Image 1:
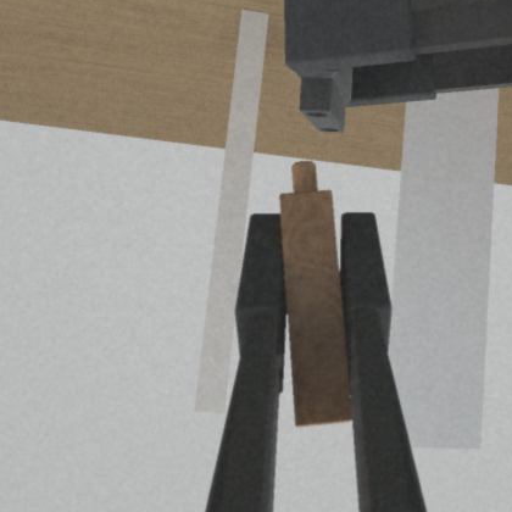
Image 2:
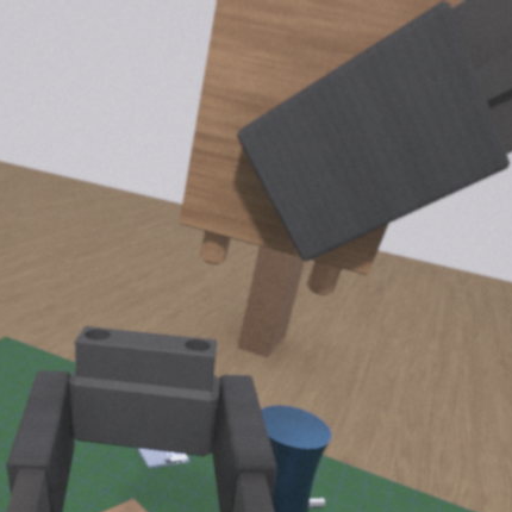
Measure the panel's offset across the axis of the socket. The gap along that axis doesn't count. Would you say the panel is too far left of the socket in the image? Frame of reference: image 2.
No
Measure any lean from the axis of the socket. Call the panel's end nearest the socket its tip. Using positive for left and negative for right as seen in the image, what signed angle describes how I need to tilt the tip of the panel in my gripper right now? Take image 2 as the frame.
-6°
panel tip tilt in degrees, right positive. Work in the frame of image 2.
-6
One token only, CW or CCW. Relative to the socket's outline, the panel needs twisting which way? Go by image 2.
CCW
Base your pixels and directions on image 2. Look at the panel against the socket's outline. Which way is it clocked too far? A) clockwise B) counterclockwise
A
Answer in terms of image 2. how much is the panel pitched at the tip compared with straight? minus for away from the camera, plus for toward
-9°
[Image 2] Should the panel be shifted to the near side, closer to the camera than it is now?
No
